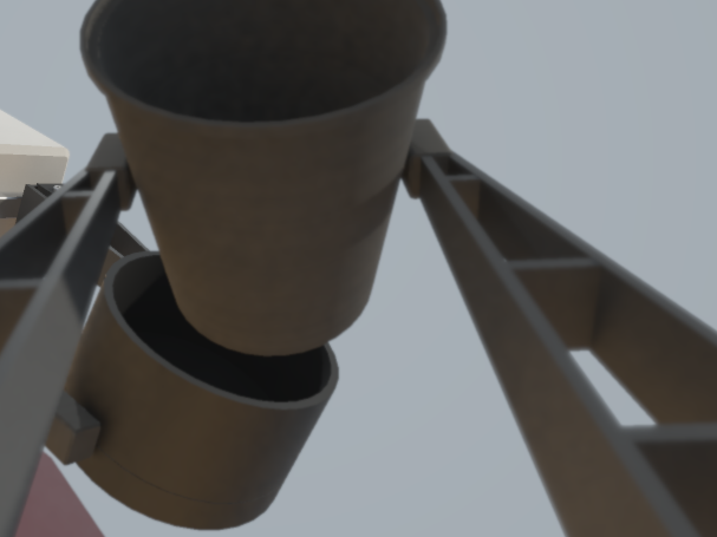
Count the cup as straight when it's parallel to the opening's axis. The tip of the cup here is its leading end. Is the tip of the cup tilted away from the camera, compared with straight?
Yes
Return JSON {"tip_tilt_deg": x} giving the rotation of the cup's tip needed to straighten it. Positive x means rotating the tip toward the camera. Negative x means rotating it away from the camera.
{"tip_tilt_deg": 30}
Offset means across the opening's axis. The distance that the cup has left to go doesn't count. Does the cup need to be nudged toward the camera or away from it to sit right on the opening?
Away from it
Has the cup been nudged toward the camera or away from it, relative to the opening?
Toward it
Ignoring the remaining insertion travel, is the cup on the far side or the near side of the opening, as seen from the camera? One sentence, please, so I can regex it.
It is on the near side.
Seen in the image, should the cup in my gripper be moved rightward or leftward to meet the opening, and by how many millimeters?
Leftward, 4.8 mm
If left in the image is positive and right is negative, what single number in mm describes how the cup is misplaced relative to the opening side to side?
-4.8 mm
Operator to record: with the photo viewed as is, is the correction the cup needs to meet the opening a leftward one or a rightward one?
Leftward
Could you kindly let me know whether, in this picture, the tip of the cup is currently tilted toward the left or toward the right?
The tip is tilted toward the right.
